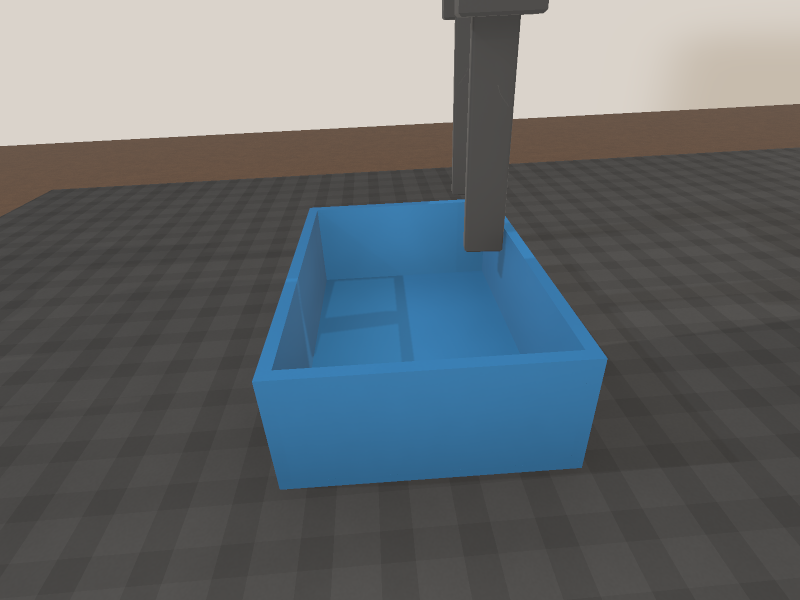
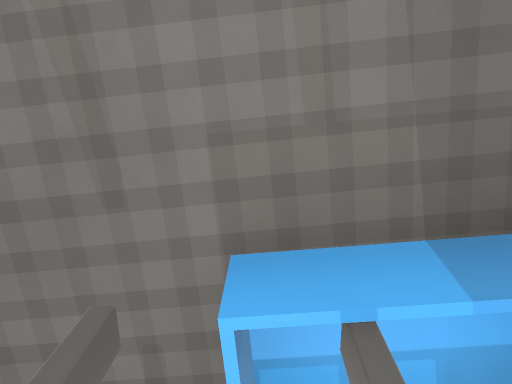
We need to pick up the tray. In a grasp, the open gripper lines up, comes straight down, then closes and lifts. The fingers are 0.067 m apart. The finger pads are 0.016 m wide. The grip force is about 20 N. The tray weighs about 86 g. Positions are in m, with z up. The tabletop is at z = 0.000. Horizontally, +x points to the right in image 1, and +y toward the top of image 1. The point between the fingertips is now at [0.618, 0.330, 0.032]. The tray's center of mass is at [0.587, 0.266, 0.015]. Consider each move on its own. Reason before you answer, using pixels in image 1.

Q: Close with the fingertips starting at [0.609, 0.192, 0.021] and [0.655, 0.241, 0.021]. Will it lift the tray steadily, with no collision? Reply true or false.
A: Open fingertips: [509, 458] and [615, 337]
Their height above the table: 0.021 m
Way in: clear.
The fingers overlap it by 0.019 m from their tips.
They meet a corner or a slope.
That's too steep for friction to hold.
Answer: false

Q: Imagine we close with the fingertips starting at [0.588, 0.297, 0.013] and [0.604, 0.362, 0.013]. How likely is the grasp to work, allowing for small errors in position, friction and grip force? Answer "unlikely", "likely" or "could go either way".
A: Open fingertips: [414, 283] and [439, 228]
Their height above the table: 0.013 m
Way in: clear.
The fingers overlap it by 0.027 m from their tips.
Width at the pads: 0.007 m
Once gripped, the pads press on it head-on.
Weight: about 86 g
Center of mass: [413, 318], 0.063 m horizontally from the middle of where it's gripped
The pads can hold that.
Answer: likely

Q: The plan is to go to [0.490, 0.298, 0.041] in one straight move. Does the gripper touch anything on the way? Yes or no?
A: Path of the gripper's tip: [472, 216] to [181, 234]
Height above the table: 0.032 m to 0.041 m
After 0.066 m, a finger hits the tray at [303, 254].
Answer: Yes

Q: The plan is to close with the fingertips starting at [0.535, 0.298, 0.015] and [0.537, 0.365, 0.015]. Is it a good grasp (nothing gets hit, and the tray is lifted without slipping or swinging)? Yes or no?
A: Open fingertips: [297, 284] and [322, 228]
Their height above the table: 0.015 m
Way in: a finger hits the tray at [300, 239].
Answer: No

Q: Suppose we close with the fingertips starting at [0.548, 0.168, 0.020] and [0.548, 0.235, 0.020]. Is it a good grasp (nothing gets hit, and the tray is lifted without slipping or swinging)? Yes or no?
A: Open fingertips: [232, 560] and [295, 359]
Their height above the table: 0.020 m
Way in: a finger hits the tray at [293, 296].
Answer: No
